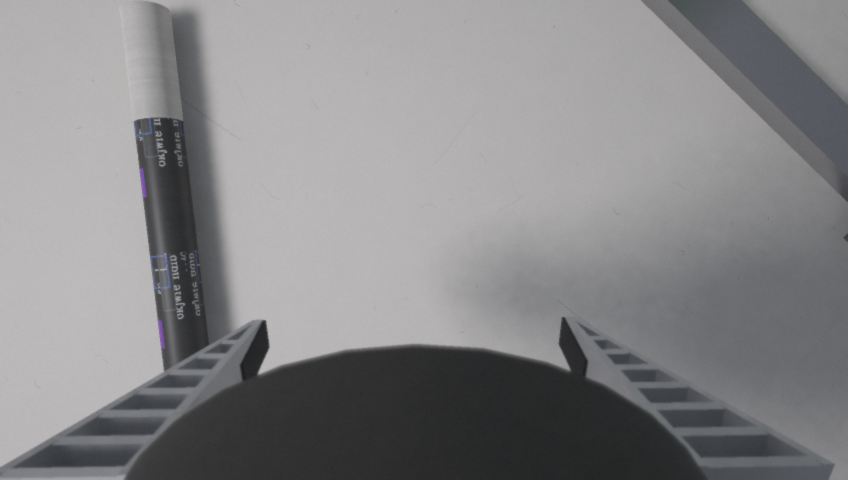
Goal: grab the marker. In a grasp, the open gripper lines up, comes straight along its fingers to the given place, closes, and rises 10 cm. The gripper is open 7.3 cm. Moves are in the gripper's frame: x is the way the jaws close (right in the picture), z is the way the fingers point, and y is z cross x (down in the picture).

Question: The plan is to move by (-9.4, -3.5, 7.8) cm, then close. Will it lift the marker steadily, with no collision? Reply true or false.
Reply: true

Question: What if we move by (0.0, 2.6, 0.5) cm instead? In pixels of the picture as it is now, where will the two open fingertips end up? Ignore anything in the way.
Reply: (283, 403) and (545, 400)

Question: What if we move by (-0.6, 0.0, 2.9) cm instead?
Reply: (273, 280) and (514, 278)
